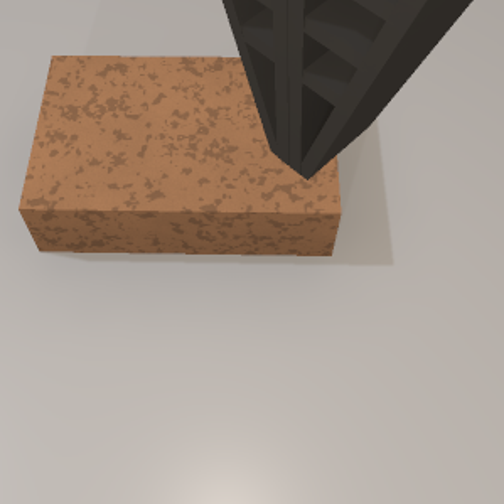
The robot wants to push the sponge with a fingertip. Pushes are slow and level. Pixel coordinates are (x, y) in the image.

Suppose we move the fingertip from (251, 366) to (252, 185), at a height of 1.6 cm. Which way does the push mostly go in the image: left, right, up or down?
up

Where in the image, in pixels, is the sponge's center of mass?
(187, 152)

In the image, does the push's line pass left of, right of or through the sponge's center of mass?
Right of it

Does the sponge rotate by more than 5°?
Yes
